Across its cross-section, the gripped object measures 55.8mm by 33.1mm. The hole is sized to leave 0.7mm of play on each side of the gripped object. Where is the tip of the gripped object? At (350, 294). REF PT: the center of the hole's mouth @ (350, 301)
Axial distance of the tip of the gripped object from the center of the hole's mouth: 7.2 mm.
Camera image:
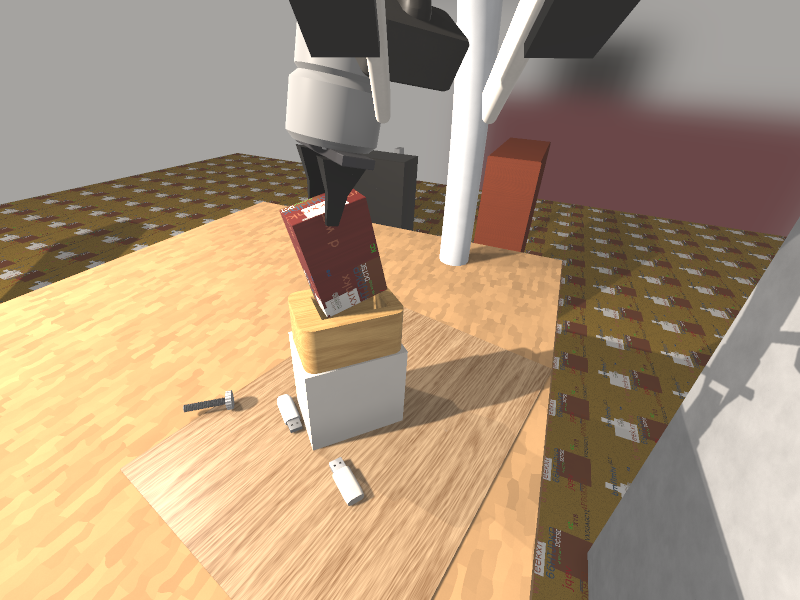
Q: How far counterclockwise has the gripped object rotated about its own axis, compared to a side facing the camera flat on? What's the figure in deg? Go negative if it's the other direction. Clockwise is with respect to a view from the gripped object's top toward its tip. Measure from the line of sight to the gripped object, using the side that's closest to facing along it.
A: +14
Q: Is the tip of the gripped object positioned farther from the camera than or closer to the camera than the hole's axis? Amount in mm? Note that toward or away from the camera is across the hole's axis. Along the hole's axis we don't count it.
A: Farther, 0.1 mm
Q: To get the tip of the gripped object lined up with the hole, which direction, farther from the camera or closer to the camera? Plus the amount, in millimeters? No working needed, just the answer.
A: Closer, 0.1 mm
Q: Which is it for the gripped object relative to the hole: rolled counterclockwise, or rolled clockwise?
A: Counterclockwise
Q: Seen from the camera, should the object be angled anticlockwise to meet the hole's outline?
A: No
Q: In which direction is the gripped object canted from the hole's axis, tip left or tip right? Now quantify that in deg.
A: Right, 13°
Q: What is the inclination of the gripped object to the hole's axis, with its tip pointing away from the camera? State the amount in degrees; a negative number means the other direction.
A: +6
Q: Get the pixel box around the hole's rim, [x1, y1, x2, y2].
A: [313, 286, 388, 318]
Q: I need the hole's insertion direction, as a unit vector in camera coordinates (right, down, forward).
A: [-0.05, 0.85, 0.53]
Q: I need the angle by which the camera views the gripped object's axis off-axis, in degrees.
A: 54°
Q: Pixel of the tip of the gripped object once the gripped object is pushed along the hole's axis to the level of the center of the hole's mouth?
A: (350, 301)
